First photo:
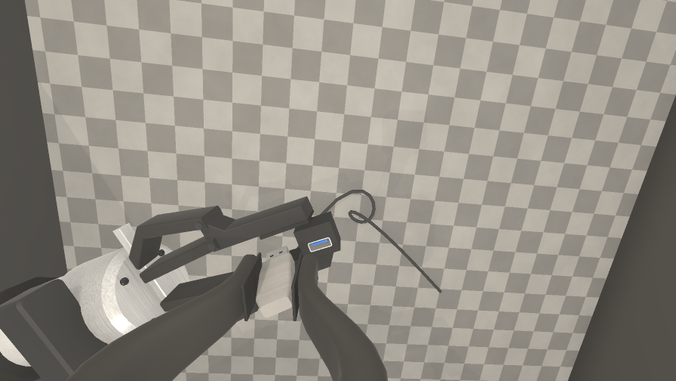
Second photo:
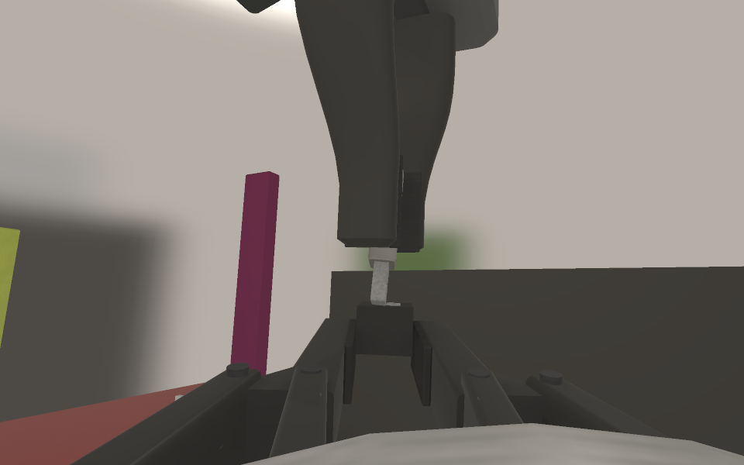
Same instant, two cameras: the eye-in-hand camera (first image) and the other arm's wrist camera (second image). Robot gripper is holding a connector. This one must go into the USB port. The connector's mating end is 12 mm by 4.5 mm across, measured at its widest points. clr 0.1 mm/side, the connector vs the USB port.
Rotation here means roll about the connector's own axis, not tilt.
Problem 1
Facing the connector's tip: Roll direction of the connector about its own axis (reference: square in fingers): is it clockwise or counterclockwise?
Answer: clockwise

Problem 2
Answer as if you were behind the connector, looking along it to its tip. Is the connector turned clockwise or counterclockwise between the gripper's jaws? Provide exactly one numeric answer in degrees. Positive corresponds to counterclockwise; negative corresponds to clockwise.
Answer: +19.1

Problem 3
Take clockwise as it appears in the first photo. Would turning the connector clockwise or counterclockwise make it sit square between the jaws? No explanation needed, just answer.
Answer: clockwise

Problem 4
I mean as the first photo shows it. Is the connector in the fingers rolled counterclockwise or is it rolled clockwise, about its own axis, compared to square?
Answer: counterclockwise

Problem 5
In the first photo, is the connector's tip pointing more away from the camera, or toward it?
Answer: away
